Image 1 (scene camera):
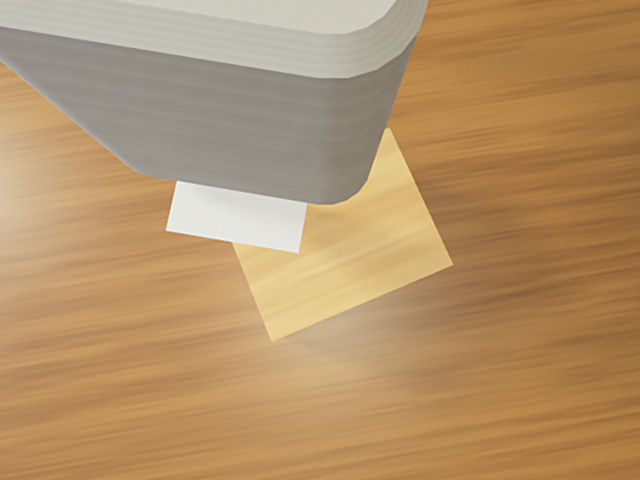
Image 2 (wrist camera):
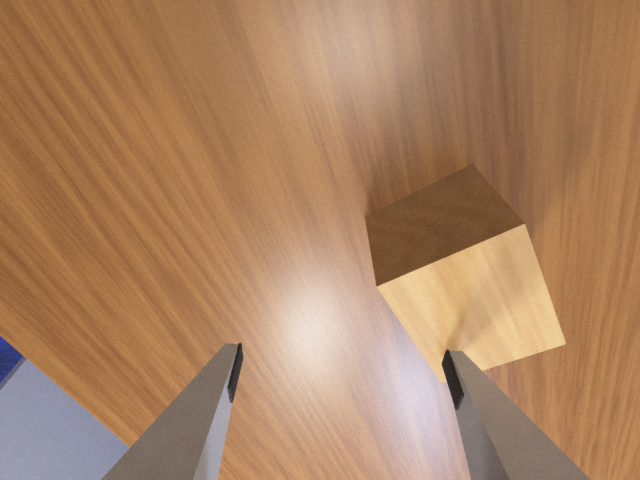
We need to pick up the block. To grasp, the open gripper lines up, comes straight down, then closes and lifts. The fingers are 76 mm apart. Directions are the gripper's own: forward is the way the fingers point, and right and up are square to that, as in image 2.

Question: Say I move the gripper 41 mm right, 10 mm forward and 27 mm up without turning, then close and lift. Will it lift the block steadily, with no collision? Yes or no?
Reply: Yes

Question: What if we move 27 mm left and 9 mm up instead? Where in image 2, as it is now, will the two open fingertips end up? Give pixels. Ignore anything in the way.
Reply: (165, 331) and (373, 337)

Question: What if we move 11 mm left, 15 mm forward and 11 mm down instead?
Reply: (225, 338) and (402, 343)
